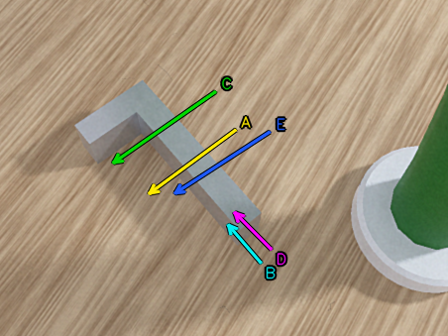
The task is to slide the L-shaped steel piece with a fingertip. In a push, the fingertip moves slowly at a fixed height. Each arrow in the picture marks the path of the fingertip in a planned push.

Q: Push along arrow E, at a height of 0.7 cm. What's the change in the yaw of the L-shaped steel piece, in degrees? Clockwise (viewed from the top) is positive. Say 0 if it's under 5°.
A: 35
